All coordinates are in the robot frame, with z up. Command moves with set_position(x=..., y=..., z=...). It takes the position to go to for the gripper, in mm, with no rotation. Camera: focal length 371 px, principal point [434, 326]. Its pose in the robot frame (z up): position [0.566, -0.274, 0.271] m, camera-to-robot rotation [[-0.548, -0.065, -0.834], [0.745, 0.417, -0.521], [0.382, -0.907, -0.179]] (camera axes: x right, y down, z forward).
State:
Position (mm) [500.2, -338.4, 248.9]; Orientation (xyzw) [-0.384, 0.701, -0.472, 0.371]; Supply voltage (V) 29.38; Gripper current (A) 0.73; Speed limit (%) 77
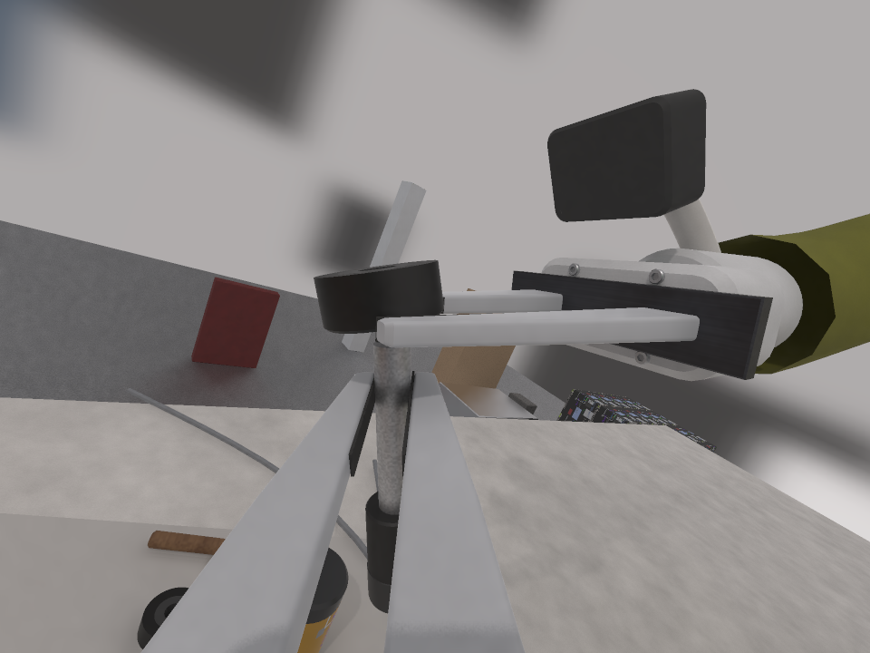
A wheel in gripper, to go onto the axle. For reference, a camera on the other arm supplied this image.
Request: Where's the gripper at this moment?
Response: [500.2, -338.4, 248.9]
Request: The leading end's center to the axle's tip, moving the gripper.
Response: set_position(x=498.6, y=-334.5, z=243.7)
